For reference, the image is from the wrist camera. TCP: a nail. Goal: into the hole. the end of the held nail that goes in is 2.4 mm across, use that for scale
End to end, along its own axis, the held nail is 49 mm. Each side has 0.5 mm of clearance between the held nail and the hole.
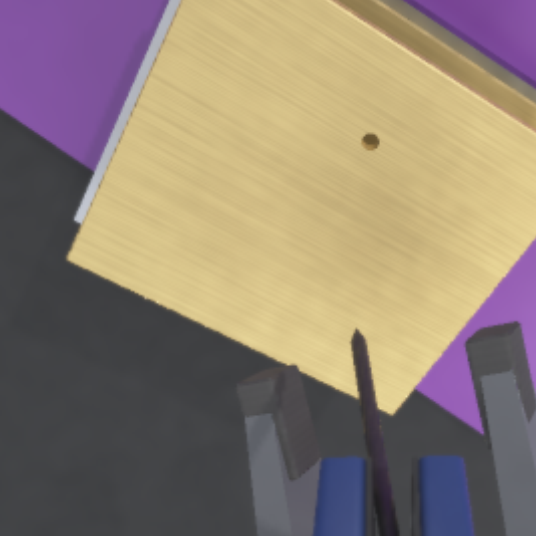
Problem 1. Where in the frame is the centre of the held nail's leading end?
(356, 329)
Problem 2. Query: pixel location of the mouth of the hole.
(370, 142)
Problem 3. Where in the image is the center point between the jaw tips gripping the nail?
(392, 491)
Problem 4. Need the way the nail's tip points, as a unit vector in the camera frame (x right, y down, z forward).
[-0.11, -0.63, 0.77]
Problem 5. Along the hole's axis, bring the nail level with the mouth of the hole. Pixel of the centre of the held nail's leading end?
(361, 176)
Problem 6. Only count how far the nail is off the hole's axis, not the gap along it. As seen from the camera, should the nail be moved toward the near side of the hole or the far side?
near
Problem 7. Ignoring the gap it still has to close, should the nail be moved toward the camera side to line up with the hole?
Yes
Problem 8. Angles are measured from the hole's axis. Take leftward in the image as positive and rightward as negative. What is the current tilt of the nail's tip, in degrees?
6°
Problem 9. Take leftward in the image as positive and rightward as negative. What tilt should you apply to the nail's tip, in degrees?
-6°
